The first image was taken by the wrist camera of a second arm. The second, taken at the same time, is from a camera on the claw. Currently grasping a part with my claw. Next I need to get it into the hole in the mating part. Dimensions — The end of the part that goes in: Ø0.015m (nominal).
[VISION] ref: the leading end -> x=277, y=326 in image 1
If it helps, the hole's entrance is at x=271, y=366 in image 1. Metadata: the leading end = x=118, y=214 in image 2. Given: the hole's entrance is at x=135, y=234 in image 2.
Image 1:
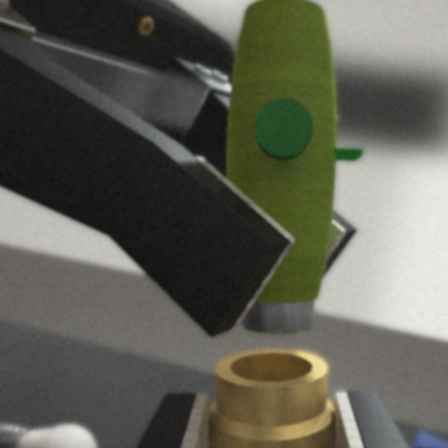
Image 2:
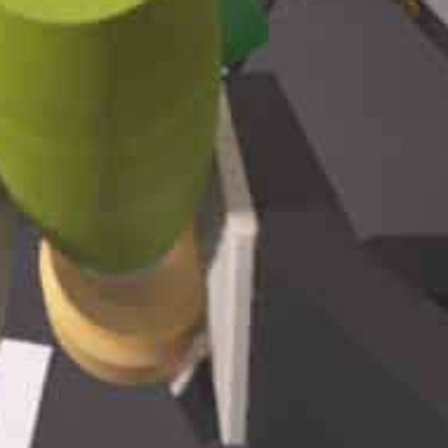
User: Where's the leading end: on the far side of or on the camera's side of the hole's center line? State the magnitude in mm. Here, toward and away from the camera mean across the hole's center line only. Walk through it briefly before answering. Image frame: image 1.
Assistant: Image 1: leading end at x=277, y=326, hole at x=271, y=366
Image 2: leading end at x=118, y=214, hole at x=135, y=234
Let g be the gap along the axis, d the offset away from image 1's camera, and s the offset to the right in image 1
s ≈ 1.3 mm
In image 1 it looks 7.7 mm out along the axis: 0.94 g + 0.33 d = 7.7
In image 2 it looks -2.3 mm across the axis (right is positive): -0.8 d - 0.6 s = -2.3
Solving: g = 7.5 mm, d = 1.9 mm
Answer: Far side, 1.9 mm

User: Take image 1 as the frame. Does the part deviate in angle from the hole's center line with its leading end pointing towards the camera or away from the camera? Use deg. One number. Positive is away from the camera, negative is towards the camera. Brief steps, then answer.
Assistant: If it were straight, the part would be seen about 75° from end-on
It's seen about 78° from end-on
Its rear end leans 78 - 75 = 3° away from the camera, so its leading end points towards the camera
Answer: -3

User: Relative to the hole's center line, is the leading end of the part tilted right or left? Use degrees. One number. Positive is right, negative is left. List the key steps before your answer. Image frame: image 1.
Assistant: Leading end at x=277, y=326
50 mm back along its center line: x=283, y=76
If it were straight, that would be at x=275, y=73
The difference has a component of 7.9 px right
At about 5.09 px/mm, that's 7.9 / 5.09 = 1.6 mm
Its rear end leans asin(1.6 / 50) = 2° that way, so its leading end points left
Answer: -2
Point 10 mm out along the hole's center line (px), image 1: x=271, y=316
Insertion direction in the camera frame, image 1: [0.01, 1.00, 0.08]
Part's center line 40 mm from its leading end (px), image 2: x=96, y=63
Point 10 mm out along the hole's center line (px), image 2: x=137, y=208
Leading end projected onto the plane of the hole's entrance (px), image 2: x=117, y=233
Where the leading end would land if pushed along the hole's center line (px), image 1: x=277, y=362
